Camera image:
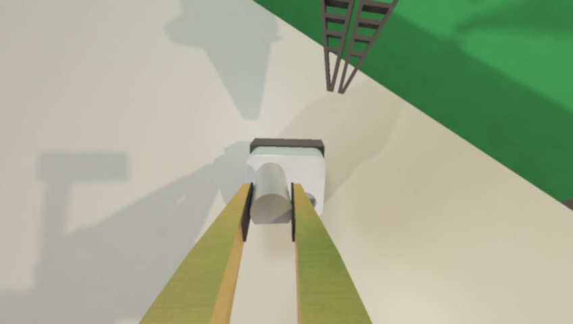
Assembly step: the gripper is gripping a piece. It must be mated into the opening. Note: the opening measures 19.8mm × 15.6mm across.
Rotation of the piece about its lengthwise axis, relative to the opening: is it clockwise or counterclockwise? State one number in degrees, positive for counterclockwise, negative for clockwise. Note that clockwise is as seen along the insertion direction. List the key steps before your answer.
Across its tip, its midline runs from [255, 177] to [285, 176]
Matched to the opening, that would run from [255, 176] to [285, 176]
So it's rolled about 1° counterclockwise
=> 1
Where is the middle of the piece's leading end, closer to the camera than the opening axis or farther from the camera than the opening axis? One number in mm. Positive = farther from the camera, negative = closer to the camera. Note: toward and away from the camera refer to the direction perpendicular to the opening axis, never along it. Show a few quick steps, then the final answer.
Tip at [270, 176], opening at [304, 202]
Gap along the axis ≈ 39.5 mm
Pushed straight in, it lands at [275, 159]
Its miss has a component of 41.7 px closer to the camera
Scale that way ≈ 1.13 px/mm
Offset = 41.7 / 1.13 = 36.9 mm
=> -36.9
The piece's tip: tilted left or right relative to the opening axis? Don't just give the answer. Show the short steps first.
Tip at [270, 176]
30 mm back along its center line: [271, 196]
If it were straight, that would be at [265, 196]
The difference has a component of 5.9 px right
At about 1.88 px/mm, that's 5.9 / 1.88 = 3.1 mm
Its rear end leans asin(3.1 / 30) = 6° that way, so its tip points left
=> Left
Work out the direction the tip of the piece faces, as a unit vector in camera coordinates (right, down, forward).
[-0.07, -0.29, 0.96]
